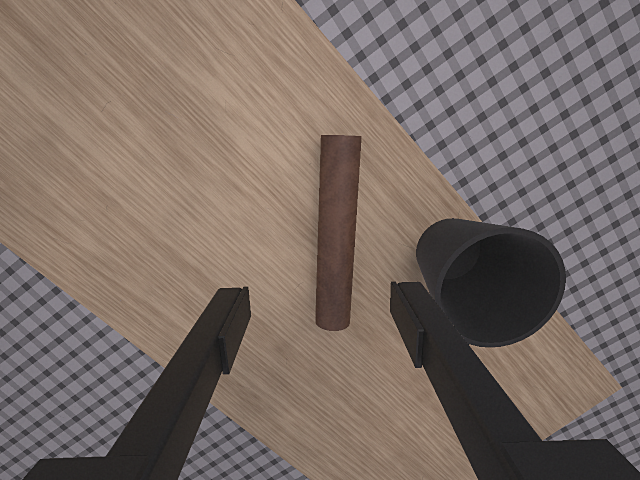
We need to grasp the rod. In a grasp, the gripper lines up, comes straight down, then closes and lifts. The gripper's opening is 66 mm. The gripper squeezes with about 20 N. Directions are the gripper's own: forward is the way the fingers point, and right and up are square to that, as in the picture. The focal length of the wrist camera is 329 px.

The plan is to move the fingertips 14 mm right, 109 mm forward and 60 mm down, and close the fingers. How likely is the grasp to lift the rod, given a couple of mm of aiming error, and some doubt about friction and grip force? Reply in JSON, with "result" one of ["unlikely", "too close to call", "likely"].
{"result": "too close to call"}
